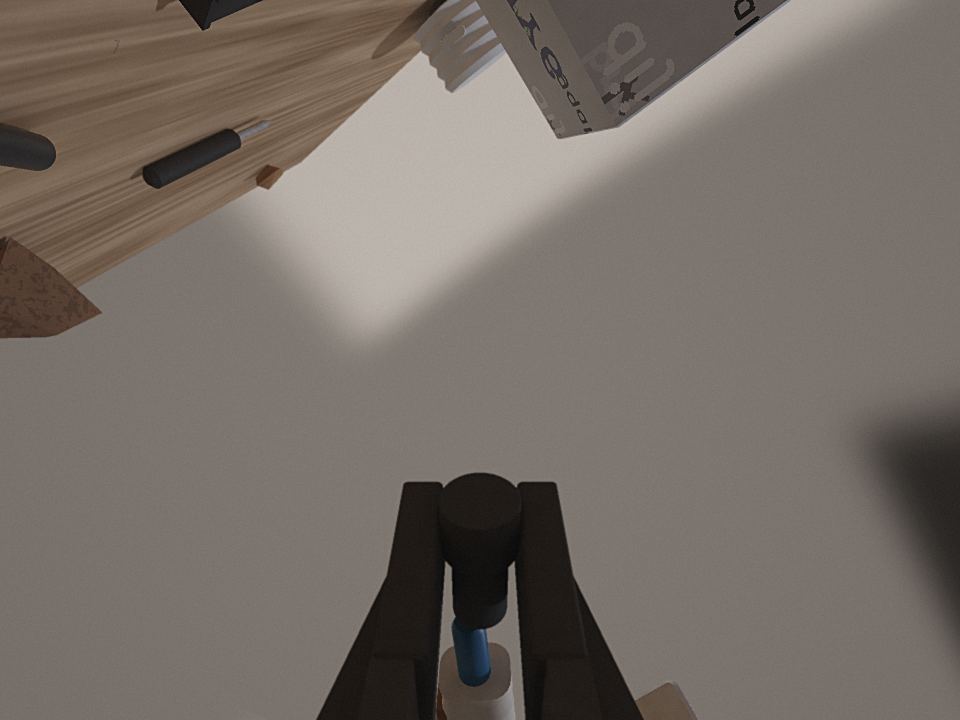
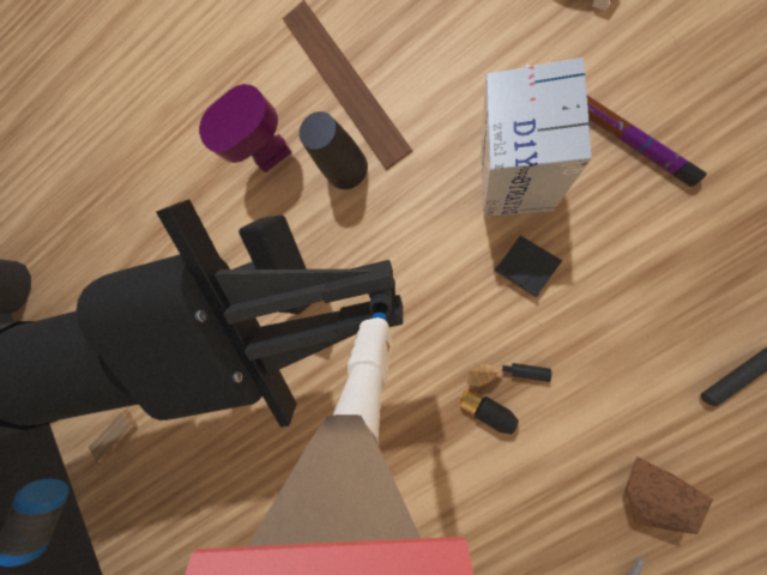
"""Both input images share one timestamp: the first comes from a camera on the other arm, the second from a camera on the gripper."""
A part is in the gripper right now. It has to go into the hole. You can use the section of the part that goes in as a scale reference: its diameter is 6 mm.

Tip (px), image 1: (467, 620)
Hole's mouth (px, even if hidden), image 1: (480, 606)
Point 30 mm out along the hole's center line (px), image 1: (480, 708)
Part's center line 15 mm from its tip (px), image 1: (475, 676)
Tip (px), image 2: (379, 317)
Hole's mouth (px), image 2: (380, 309)
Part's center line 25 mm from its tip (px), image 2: (371, 352)
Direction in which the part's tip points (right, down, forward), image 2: [0.10, -0.39, 0.92]
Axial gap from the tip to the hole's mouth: 3 mm
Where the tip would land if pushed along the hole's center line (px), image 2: (380, 314)
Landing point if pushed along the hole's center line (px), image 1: (467, 609)

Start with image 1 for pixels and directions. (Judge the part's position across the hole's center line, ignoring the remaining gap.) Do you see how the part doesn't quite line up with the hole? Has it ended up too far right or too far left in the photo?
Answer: It's ended up too far left.

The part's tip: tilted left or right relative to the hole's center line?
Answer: Left

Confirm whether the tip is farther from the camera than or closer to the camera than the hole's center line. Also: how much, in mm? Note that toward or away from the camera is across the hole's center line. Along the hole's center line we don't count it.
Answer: 1 mm closer

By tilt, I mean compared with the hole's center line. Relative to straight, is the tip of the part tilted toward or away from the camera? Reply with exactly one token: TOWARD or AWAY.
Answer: AWAY

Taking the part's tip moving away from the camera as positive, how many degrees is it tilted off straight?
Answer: 2.1°
